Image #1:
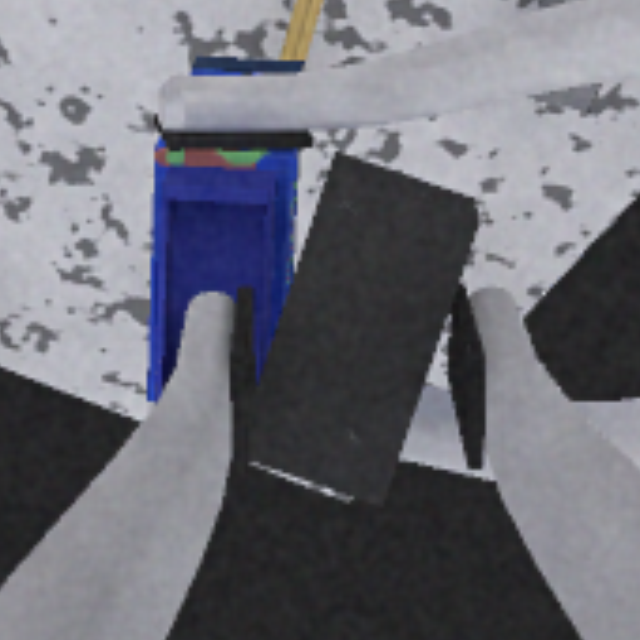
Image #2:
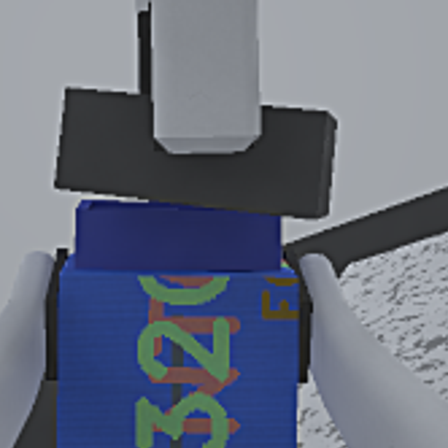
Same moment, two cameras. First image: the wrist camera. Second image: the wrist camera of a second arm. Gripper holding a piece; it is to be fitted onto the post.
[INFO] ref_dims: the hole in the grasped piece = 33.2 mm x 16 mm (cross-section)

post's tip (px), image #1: [213, 306]
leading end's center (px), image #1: [359, 306]
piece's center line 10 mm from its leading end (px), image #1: [357, 330]
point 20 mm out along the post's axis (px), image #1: [198, 373]
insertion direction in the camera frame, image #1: [0.01, -0.18, 0.98]
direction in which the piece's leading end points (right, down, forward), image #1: [0.06, -0.07, 1.00]
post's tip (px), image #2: [177, 205]
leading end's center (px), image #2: [195, 203]
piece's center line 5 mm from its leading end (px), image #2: [199, 167]
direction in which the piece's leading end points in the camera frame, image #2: [-0.11, 0.99, -0.09]
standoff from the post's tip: 2.3 mm
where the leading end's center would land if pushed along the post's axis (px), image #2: [195, 219]
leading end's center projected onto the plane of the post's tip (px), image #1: [359, 299]
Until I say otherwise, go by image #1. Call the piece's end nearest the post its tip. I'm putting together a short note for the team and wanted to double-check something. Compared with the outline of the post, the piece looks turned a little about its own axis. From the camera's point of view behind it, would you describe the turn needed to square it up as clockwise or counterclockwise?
Counterclockwise
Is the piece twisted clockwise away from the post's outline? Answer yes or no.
Yes
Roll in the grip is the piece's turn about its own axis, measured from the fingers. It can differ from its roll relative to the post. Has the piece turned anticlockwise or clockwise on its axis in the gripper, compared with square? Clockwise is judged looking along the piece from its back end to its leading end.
clockwise
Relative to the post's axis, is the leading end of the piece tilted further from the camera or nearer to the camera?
further
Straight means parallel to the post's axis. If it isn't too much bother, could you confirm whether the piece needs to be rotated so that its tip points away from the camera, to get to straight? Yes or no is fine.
No
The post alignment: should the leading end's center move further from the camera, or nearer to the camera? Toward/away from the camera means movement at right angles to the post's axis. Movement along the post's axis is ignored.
further
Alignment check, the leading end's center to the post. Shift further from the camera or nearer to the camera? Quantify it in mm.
further, 2.5 mm
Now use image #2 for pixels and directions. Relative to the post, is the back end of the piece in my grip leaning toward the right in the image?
Yes
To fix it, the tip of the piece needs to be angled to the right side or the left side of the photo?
It needs to be angled to the right side.
